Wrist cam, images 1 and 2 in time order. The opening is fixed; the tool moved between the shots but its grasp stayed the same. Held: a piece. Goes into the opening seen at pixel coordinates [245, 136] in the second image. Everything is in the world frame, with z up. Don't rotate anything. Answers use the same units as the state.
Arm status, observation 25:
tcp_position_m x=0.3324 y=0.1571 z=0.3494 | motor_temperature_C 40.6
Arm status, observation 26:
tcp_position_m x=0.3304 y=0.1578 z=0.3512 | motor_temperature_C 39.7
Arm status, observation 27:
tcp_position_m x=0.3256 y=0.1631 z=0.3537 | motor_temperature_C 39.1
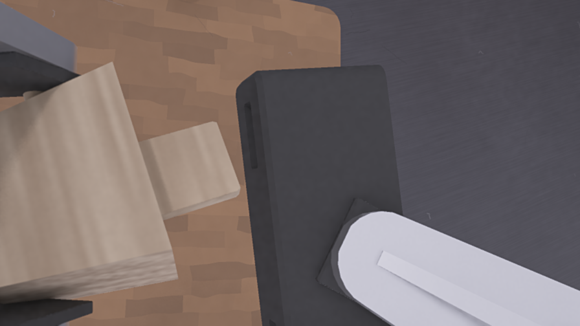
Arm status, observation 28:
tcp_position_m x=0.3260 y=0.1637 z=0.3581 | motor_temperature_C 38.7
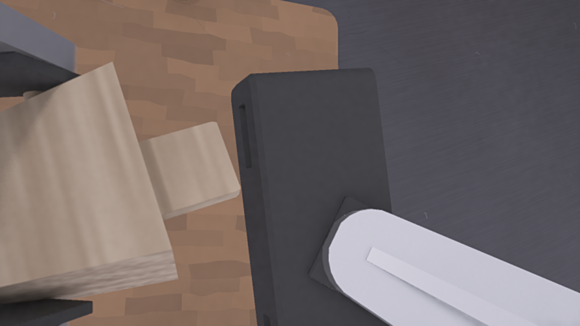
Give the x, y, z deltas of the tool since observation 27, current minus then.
x=0.0004 y=0.0006 z=0.0044

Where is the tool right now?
x=0.3260 y=0.1637 z=0.3581
